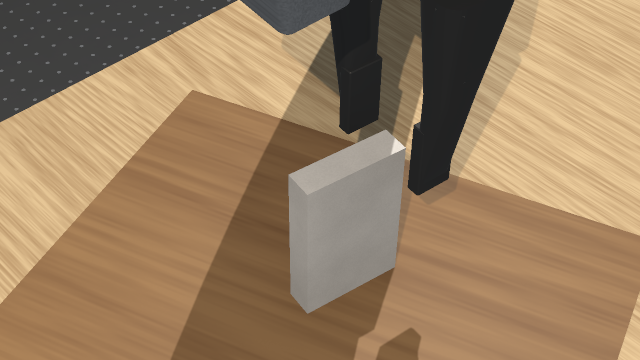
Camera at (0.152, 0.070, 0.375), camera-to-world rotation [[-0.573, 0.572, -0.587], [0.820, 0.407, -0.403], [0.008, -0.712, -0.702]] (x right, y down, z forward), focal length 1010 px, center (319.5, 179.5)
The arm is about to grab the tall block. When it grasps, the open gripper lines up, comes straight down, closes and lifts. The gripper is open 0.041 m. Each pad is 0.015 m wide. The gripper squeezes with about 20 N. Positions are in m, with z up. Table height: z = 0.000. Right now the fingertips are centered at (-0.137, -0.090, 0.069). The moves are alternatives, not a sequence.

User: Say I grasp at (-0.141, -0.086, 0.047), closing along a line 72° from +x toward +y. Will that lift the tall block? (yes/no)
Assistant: yes

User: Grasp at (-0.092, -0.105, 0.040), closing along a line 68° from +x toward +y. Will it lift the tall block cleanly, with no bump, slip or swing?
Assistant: Yes.

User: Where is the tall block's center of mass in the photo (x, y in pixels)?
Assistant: (345, 224)
